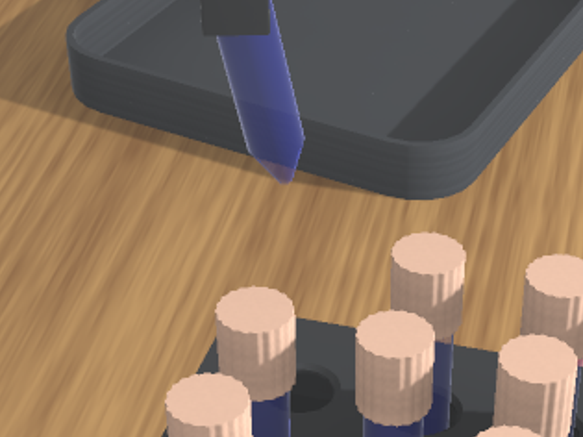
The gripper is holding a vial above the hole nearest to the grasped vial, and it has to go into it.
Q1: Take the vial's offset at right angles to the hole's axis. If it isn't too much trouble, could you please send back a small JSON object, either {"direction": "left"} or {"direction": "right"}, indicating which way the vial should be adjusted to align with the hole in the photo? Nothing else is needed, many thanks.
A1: {"direction": "right"}

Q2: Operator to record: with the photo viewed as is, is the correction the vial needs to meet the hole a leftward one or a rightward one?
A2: Rightward

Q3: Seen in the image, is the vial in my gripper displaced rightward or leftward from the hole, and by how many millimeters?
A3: Leftward, 1.6 mm

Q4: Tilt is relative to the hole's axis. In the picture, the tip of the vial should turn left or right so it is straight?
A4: left

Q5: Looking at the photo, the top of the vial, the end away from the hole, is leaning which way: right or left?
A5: left

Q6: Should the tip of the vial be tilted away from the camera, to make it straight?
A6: No

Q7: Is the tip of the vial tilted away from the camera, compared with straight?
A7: Yes

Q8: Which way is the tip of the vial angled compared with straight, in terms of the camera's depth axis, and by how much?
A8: Away from the camera, 10°

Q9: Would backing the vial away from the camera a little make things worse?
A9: Yes

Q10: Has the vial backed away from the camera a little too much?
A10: Yes

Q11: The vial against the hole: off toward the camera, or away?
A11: away
